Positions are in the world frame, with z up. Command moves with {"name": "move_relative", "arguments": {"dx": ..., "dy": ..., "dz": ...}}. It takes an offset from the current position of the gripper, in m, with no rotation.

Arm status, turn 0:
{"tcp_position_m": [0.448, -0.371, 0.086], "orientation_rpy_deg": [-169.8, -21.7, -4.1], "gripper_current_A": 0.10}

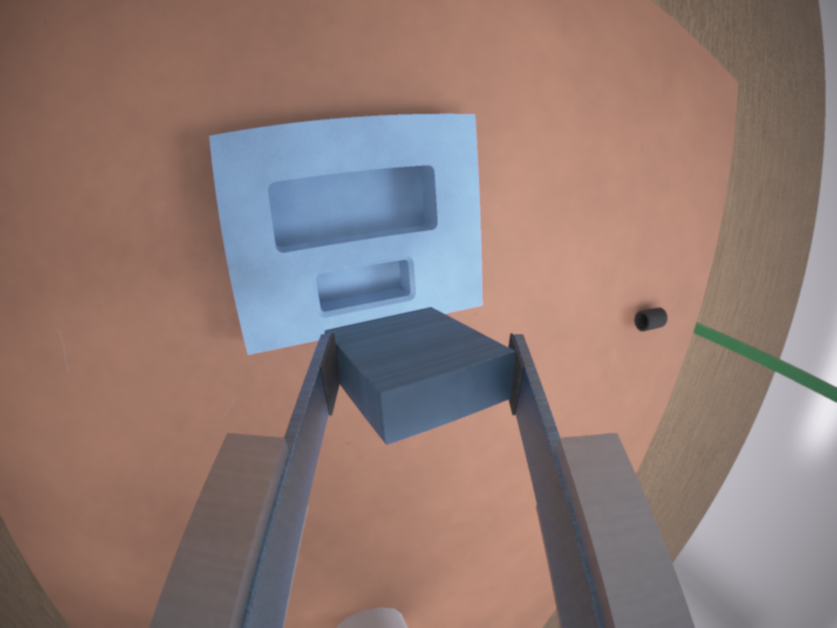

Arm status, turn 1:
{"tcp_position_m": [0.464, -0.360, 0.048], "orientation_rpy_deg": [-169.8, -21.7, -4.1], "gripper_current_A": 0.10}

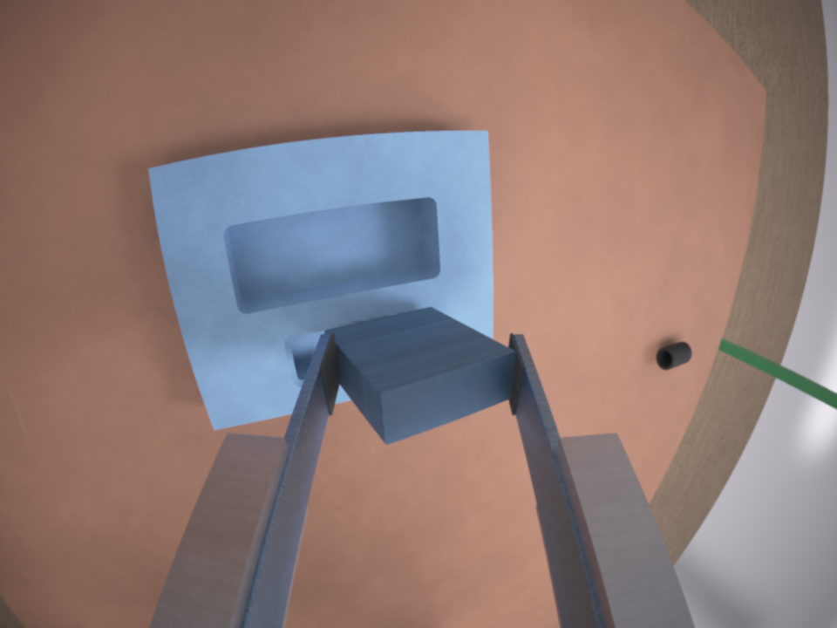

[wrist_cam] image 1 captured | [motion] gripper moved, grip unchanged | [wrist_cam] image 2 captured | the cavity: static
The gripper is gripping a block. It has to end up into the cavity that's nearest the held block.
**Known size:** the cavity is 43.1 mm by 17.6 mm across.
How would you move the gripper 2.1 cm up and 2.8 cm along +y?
{"name": "move_relative", "arguments": {"dx": 0.000, "dy": 0.028, "dz": 0.021}}
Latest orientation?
[-169.8, -21.7, -4.1]
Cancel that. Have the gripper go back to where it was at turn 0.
{"name": "move_relative", "arguments": {"dx": -0.016, "dy": -0.011, "dz": 0.038}}
